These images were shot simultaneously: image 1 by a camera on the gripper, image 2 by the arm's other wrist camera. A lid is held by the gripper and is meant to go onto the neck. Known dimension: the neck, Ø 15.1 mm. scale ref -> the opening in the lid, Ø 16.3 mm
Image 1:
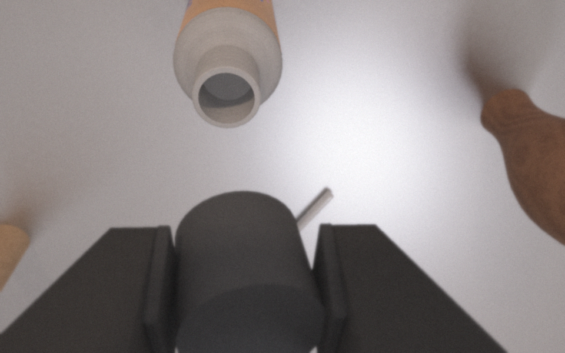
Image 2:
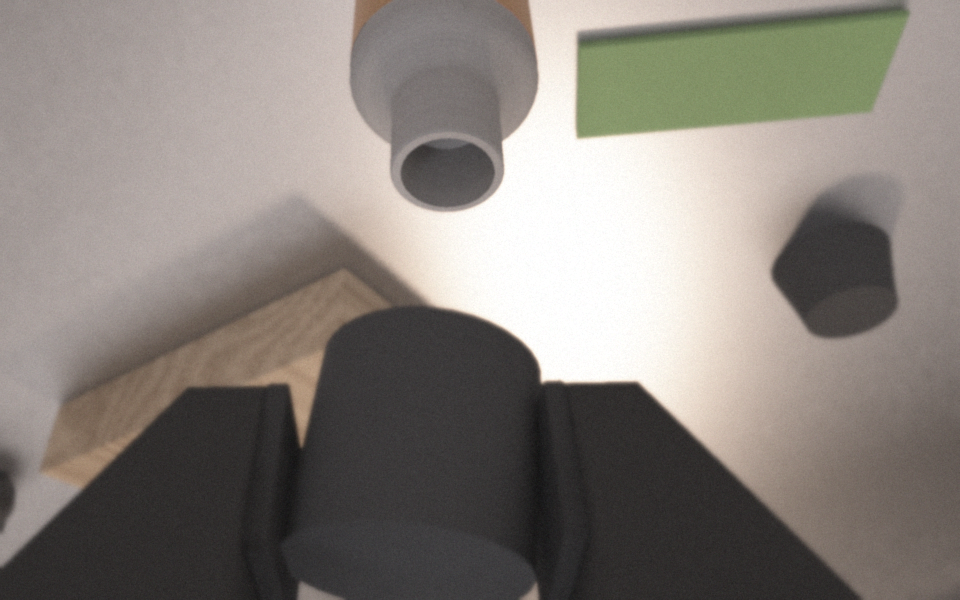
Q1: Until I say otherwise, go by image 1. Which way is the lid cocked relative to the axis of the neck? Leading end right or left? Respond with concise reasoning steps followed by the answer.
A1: Leading end at (237, 238)
10 mm back along its center line: (244, 283)
If it were straight, that would be at (236, 283)
The difference has a component of 7.9 px right
At about 6.58 px/mm, that's 7.9 / 6.58 = 1.2 mm
Its rear end leans asin(1.2 / 10) = 7° that way, so its leading end points left
Answer: Left
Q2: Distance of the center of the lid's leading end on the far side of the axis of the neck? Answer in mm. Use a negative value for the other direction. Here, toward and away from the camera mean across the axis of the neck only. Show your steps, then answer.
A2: Image 1: leading end at (237, 238), neck at (226, 99)
Image 2: leading end at (433, 369), neck at (447, 174)
Let g be the gap along the axis, d the offset away from image 1's camera, and s the offset to the right in image 1
s ≈ 2.8 mm
In image 1 it looks 23.1 mm out along the axis: 0.45 g + 0.89 d - 0.03 s = 23.1
In image 2 it looks 18.4 mm out along the axis: 0.69 g - 0.72 d - 0.07 s = 18.4
Solving: g = 35.4 mm, d = 8.1 mm
Answer: +8.1
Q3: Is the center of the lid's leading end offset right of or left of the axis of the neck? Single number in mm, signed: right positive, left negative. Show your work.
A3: Leading end at (237, 238), neck at (226, 99)
Gap along the axis ≈ 35.3 mm
Pushed straight on, it lands at (238, 131)
Its miss has a component of 12.4 px right
Scale that way ≈ 4.48 px/mm
Offset = 12.4 / 4.48 = 2.8 mm
Answer: +2.8
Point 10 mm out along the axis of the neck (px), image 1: (225, 121)
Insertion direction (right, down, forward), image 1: [-0.07, -0.59, 0.80]
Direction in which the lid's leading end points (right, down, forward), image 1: [-0.19, -0.59, 0.79]
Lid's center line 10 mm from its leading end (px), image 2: (420, 465)
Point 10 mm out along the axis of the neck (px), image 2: (449, 231)
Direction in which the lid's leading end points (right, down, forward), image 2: [0.07, -0.79, 0.61]
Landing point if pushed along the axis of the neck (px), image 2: (430, 124)
